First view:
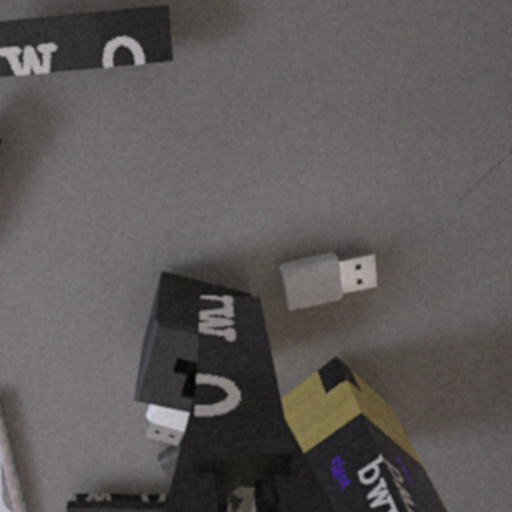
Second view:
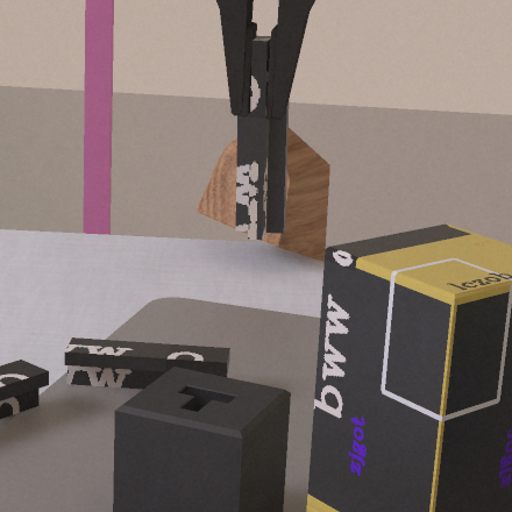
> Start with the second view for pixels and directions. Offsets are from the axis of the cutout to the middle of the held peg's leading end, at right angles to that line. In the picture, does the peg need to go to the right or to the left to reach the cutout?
It needs to go to the left.
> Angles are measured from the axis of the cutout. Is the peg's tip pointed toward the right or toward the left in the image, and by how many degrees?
Toward the right, 2°
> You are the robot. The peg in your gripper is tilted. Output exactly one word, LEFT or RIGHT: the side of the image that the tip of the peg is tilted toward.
RIGHT
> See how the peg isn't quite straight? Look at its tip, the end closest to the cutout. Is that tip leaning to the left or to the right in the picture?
Right
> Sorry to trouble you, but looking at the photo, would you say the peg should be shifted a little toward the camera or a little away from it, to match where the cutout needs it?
toward
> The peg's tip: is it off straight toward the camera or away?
Toward, by 3°.
